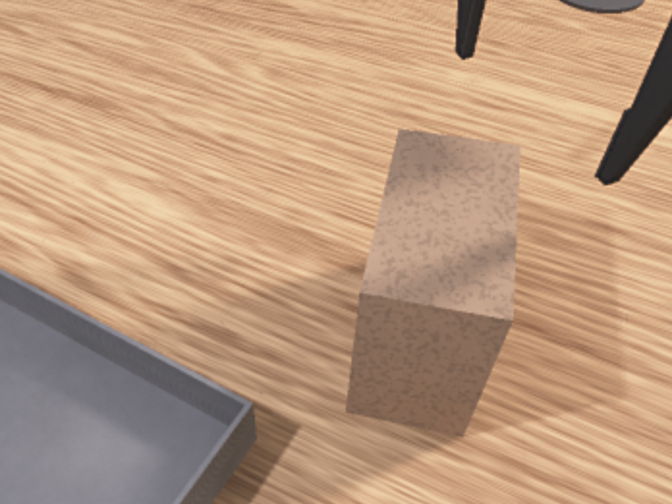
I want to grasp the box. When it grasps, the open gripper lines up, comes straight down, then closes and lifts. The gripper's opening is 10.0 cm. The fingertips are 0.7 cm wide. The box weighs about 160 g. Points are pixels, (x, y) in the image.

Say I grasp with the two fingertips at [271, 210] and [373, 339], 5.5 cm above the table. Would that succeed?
No
